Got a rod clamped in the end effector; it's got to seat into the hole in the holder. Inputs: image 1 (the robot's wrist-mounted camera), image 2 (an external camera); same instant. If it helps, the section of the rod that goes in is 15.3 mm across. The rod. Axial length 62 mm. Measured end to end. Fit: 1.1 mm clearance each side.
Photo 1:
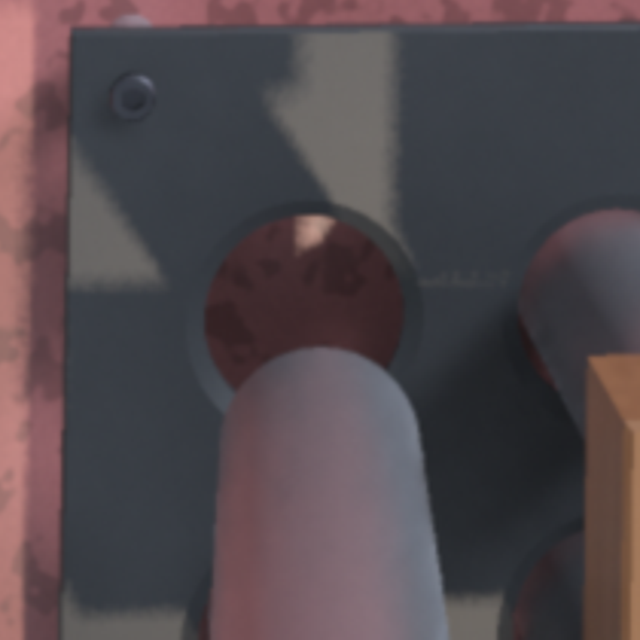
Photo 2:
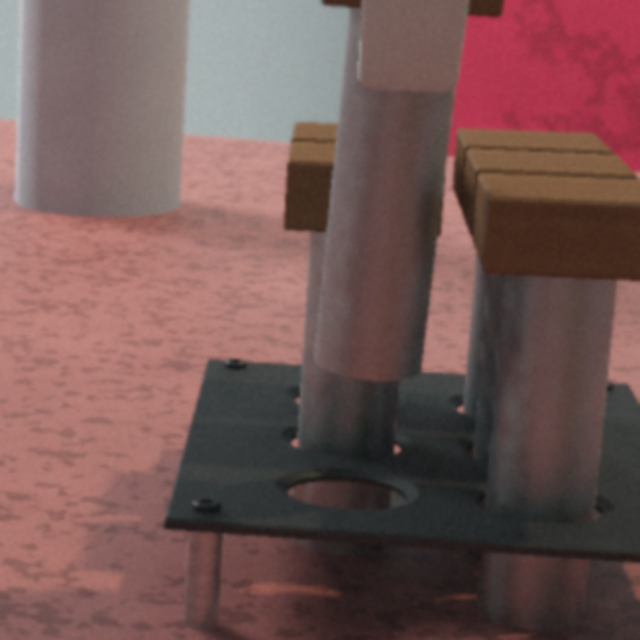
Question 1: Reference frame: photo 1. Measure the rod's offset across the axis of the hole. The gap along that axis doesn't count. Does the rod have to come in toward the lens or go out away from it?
in
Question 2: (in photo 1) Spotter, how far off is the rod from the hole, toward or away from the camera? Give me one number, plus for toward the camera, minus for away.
-1.5 mm
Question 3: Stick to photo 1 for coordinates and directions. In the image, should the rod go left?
No
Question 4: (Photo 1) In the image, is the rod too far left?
Yes
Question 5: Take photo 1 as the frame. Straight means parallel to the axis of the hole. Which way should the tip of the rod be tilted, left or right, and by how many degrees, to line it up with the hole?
Left, 5 degrees
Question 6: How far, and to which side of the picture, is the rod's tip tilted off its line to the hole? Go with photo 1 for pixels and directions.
5° to the right
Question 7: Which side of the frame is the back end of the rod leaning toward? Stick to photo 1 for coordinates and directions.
Left
